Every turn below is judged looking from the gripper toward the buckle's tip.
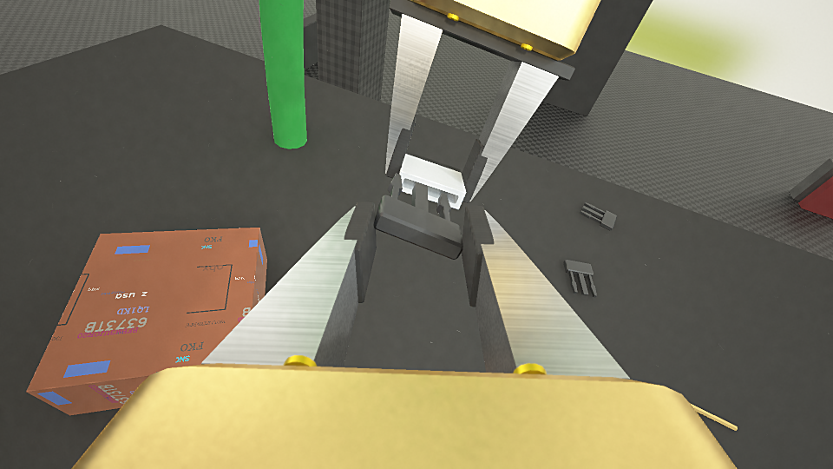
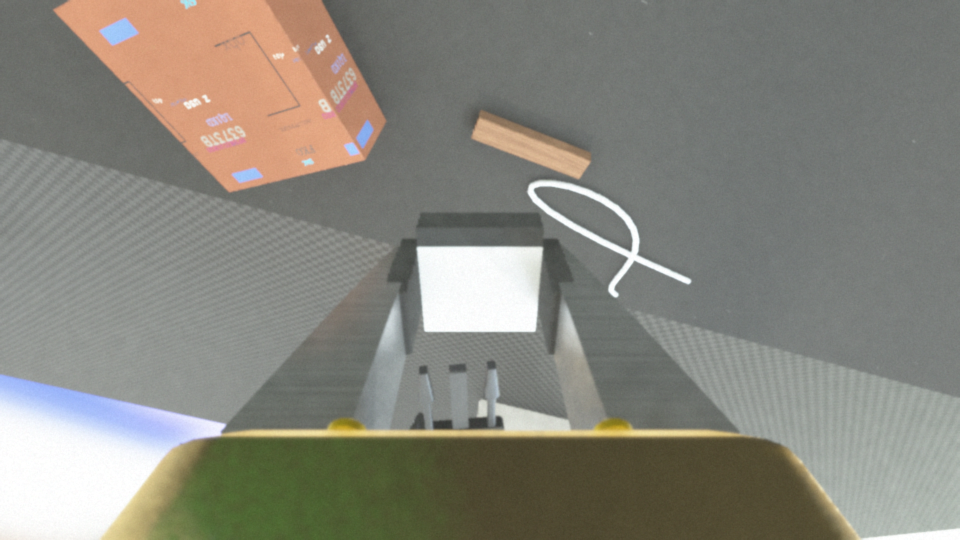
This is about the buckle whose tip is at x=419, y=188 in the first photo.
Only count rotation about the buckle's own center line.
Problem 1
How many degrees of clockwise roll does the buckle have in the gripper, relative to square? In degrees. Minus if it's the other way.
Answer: 23
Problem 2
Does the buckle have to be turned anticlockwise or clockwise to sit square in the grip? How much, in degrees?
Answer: anticlockwise, 23°
